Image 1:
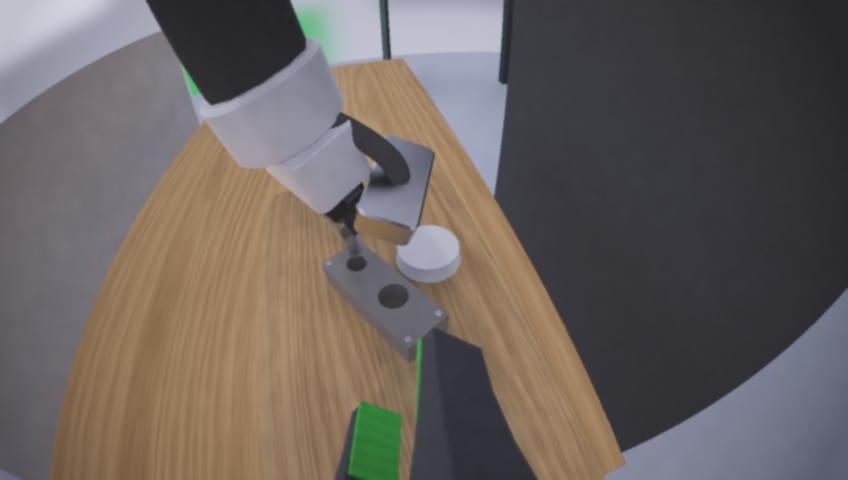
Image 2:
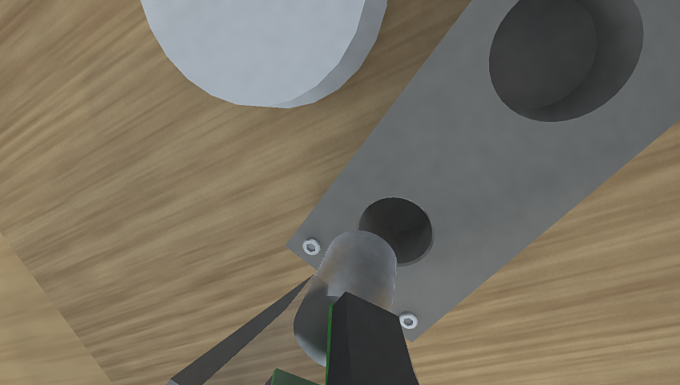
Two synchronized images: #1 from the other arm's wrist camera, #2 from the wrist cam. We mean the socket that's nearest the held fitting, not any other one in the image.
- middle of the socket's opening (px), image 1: [356, 263]
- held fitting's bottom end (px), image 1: [354, 249]
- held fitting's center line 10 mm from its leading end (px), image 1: [352, 241]
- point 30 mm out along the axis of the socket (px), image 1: [350, 237]
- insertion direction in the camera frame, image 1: [0.02, 0.71, 0.71]
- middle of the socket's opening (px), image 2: [394, 232]
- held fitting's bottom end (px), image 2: [361, 260]
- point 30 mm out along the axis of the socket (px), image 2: [375, 316]
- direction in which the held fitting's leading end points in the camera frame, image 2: [0.22, -0.37, 0.90]
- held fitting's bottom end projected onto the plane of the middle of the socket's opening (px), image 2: [369, 237]
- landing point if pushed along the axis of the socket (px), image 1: [356, 257]
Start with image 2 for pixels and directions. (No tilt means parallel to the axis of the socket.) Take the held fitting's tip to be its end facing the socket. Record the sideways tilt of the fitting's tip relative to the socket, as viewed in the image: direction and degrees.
Left, 2°
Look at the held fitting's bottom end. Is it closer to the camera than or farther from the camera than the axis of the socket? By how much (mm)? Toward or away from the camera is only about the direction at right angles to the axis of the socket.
3.1 mm farther
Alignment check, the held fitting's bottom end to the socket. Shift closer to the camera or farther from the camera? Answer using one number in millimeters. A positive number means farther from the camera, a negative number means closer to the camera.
-3.1
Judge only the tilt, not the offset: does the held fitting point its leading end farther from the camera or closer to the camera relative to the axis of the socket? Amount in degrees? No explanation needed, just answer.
1° closer
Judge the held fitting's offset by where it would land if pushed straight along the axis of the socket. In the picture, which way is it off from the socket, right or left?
left
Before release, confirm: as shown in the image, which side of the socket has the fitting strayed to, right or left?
Left
